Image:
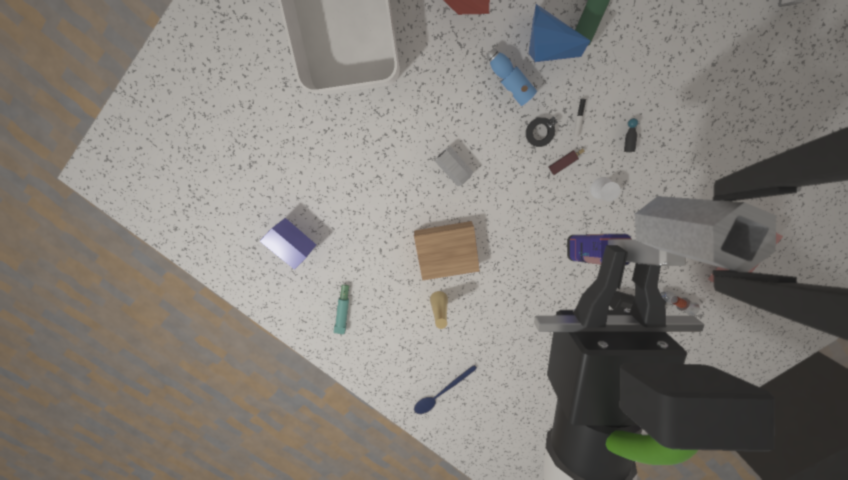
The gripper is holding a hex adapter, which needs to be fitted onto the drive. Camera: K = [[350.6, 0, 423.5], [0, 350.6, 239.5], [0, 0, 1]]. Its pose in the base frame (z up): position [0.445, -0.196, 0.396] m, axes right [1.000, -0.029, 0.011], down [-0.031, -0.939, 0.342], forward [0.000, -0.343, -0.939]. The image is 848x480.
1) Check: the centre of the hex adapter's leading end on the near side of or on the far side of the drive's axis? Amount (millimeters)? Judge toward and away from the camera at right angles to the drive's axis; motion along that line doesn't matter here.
10.0 mm to the near side

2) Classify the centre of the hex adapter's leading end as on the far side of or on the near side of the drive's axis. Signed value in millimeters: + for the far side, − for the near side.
-10.0

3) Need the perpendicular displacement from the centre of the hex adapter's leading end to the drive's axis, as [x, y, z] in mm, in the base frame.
[9.7, -13.2, 4.8]

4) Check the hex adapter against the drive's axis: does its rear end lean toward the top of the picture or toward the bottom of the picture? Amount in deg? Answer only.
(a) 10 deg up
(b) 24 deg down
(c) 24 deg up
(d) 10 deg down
d

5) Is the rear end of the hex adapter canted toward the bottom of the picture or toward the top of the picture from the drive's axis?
down

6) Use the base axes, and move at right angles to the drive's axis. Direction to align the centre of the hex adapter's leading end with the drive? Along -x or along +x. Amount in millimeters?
9.7 mm +x

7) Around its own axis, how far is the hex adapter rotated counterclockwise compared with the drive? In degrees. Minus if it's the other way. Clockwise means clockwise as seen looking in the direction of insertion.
-21

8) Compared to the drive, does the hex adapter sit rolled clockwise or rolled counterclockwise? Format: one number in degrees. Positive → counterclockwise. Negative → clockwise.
-21

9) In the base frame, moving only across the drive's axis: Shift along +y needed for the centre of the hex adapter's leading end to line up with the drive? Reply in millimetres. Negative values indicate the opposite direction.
-13.2

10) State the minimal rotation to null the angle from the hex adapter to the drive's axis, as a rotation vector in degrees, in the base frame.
[-10, -2, 1]

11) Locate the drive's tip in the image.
(675, 252)

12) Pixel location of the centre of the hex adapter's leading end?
(658, 223)

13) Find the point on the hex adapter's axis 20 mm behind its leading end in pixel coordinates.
(692, 229)

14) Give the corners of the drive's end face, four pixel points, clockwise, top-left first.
(664, 241), (686, 241), (686, 263), (664, 263)

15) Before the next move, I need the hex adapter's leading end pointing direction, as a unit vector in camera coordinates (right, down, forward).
[-0.04, -0.17, 0.98]

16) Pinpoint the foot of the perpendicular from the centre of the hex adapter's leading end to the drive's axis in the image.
(680, 252)

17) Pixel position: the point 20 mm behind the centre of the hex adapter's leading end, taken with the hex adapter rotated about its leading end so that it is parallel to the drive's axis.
(691, 220)

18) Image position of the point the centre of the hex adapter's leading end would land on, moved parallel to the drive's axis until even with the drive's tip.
(654, 223)
